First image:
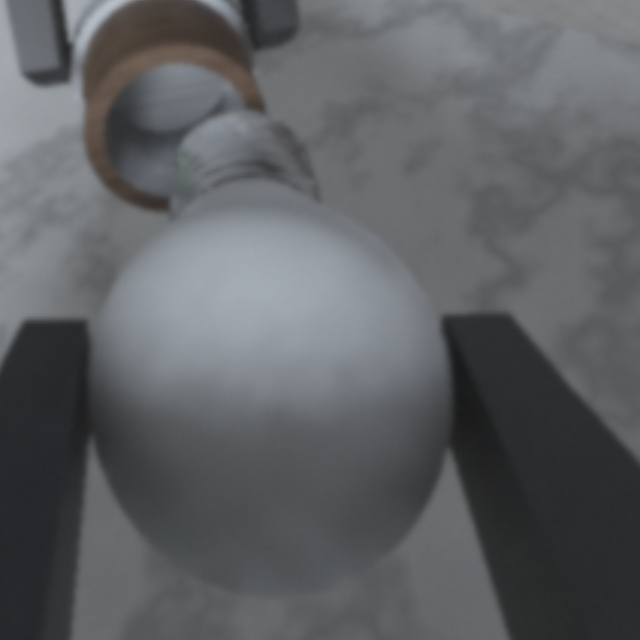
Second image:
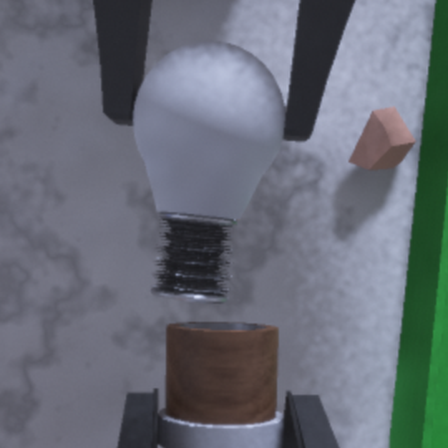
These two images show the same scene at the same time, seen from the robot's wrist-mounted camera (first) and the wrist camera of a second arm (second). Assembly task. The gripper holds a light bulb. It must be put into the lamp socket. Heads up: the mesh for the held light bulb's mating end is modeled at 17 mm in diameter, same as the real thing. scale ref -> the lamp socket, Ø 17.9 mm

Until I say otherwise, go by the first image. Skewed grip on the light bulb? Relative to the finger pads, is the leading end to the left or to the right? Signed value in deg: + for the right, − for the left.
0
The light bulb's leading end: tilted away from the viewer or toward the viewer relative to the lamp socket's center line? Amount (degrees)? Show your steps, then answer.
If it were straight, the light bulb would be seen about 31° from end-on
It's seen about 29° from end-on
Its tail end leans 31 - 29 = 2° toward the viewer, so its leading end points away from the viewer
So: 2° away
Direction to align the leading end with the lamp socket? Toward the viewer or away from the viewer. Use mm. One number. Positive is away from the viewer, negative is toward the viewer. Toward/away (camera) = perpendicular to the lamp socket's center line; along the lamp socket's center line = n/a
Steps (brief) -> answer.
The first image: leading end at [240, 172], lamp socket at [176, 131]
The second image: leading end at [189, 298], lamp socket at [222, 326]
Let g be the gap along the axis, d the offset away from the first image's camera, and s the offset to the right in the first image
s ≈ 6.3 mm
In the first image it looks 6.1 mm out along the axis: 0.48 g + 0.88 d - 0.04 s = 6.1
In the second image it looks 5.7 mm out along the axis: 1.0 g + 0.08 d - 0.01 s = 5.7
Solving: g = 5.4 mm, d = 4.3 mm
So: -4.3
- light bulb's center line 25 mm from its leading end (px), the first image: [256, 301]
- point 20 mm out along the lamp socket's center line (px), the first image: [194, 223]
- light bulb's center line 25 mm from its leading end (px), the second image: [202, 176]
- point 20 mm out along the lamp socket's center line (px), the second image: [224, 227]
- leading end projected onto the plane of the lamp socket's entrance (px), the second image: [188, 324]
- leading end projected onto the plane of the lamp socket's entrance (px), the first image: [233, 149]
